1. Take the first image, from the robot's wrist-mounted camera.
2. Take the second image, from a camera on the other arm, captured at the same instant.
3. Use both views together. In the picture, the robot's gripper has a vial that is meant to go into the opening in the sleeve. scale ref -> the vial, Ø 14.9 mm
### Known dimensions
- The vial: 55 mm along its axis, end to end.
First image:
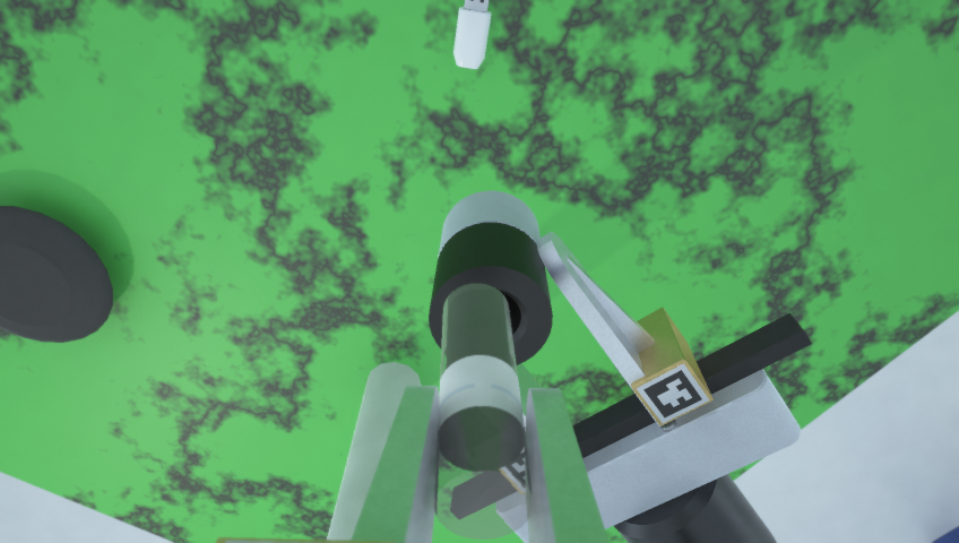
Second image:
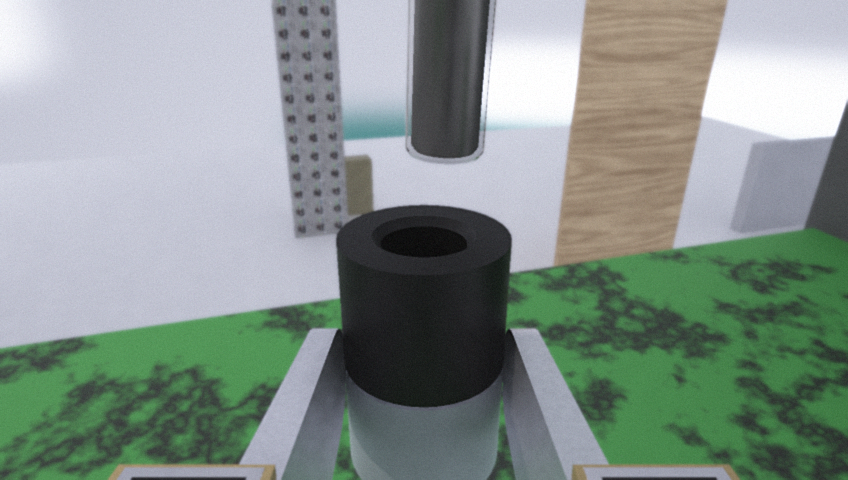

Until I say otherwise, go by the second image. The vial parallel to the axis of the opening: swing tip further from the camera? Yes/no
no

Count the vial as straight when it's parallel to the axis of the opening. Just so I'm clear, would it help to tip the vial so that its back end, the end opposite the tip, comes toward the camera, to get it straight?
No

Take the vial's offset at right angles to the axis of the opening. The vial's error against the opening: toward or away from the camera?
Away

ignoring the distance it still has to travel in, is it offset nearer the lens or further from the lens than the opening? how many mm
further from the lens, 11 mm

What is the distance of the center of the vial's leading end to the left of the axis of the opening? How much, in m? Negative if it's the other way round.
-0.004

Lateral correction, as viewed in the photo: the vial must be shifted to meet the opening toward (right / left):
Left
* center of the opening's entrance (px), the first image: (490, 320)
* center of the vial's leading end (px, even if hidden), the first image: (476, 309)
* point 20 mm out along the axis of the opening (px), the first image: (490, 369)
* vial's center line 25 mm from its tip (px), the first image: (478, 378)
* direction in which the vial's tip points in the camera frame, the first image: [-0.03, -0.48, 0.88]
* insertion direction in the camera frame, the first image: [0.02, -0.48, 0.88]
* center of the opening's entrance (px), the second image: (424, 234)
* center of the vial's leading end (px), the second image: (444, 153)
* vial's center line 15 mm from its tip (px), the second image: (448, 71)
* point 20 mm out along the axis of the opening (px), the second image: (424, 123)
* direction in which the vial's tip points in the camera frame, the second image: [-0.03, 0.90, 0.43]
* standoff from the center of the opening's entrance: 0.012 m
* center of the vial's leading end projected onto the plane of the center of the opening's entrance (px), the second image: (443, 213)
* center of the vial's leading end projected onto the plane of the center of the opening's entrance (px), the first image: (477, 282)
